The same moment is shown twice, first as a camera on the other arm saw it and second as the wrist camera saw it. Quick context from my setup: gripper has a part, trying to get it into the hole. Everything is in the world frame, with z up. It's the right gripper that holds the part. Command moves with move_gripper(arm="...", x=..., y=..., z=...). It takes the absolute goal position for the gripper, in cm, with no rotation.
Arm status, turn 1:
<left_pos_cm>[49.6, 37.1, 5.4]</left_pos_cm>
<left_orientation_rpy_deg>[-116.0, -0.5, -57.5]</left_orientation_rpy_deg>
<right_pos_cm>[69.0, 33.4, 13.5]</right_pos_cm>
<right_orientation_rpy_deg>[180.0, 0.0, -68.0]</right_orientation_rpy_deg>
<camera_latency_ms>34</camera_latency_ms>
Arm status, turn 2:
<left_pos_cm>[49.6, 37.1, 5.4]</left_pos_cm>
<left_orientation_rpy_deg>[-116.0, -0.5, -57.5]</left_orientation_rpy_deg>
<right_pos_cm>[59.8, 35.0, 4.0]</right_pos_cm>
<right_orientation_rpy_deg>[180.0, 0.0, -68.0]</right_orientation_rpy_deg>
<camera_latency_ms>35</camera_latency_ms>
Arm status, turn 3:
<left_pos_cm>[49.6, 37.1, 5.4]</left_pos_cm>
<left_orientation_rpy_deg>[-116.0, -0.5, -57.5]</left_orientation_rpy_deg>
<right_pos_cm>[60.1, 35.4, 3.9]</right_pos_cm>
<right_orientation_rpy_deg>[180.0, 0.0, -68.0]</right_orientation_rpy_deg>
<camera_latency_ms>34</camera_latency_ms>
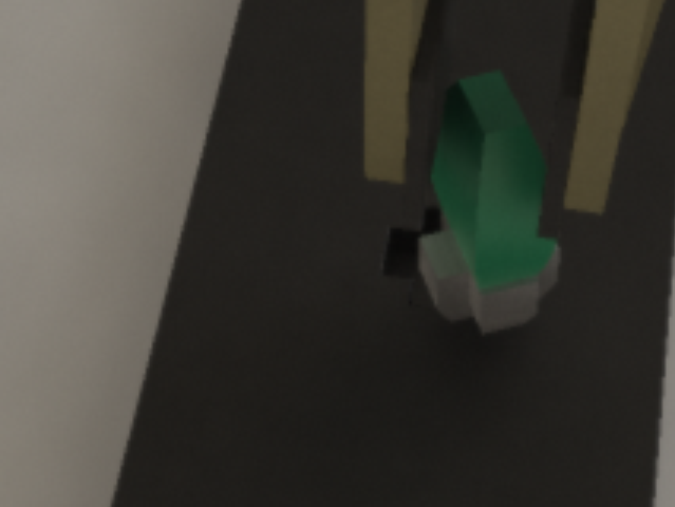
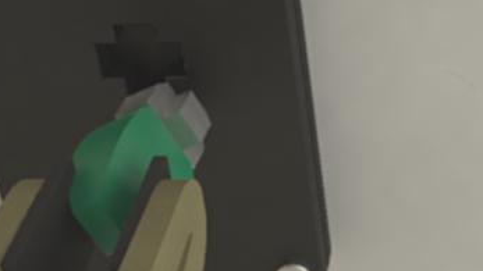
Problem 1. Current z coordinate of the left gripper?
5.4 cm
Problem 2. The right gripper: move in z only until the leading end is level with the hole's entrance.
move_gripper(arm="right", x=60.1, y=35.4, z=3.5)
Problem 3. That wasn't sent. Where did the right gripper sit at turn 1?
[69.0, 33.4, 13.5]
